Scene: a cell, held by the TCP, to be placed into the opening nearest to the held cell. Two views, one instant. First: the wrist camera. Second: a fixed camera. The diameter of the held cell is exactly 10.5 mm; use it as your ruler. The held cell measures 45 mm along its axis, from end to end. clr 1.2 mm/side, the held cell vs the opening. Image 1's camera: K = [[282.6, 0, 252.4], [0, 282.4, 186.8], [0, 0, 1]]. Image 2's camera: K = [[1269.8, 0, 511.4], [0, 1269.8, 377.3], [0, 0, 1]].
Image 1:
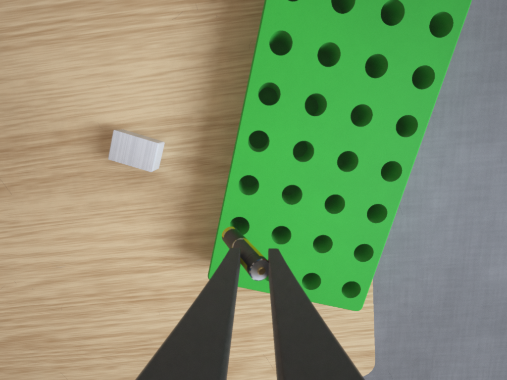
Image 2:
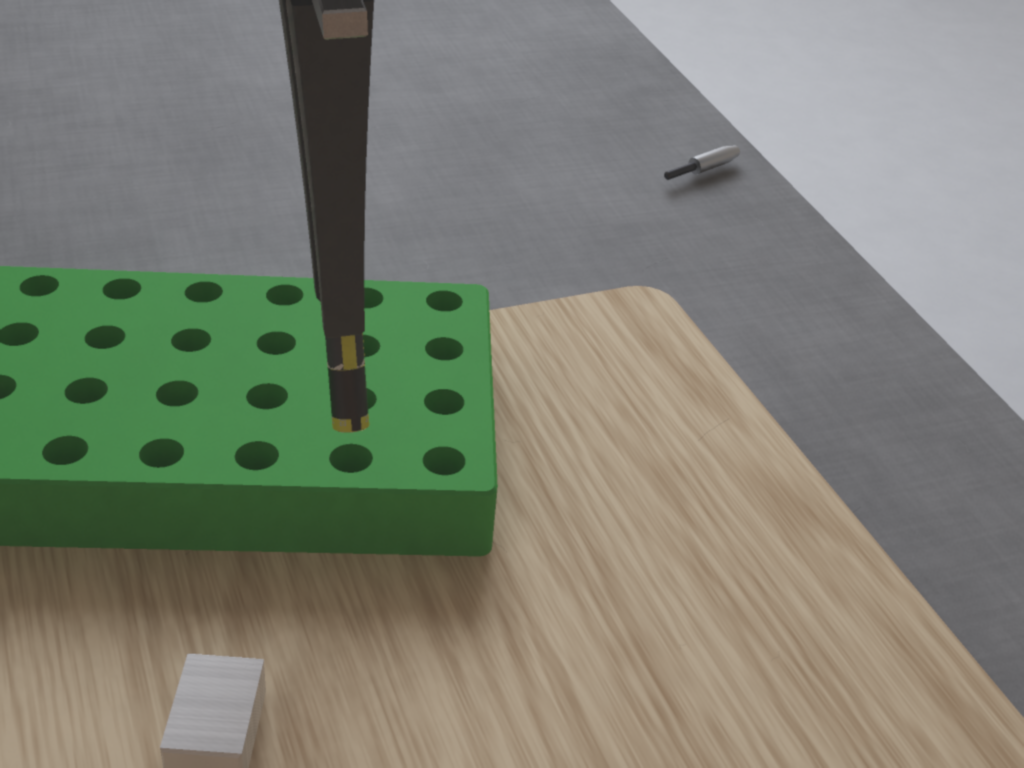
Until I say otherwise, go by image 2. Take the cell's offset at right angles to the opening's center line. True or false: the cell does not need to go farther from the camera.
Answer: False

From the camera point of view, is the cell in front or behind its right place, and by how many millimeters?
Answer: In front, 4.5 mm

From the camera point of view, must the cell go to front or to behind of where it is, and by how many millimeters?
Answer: To behind, 4.5 mm

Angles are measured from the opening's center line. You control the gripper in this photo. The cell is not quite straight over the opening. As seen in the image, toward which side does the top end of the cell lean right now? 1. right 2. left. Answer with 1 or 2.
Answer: 2

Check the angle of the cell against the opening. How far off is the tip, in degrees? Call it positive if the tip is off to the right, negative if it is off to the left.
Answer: +3.9°

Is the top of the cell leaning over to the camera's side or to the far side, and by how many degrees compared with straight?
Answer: To the far side, 22.7 degrees.
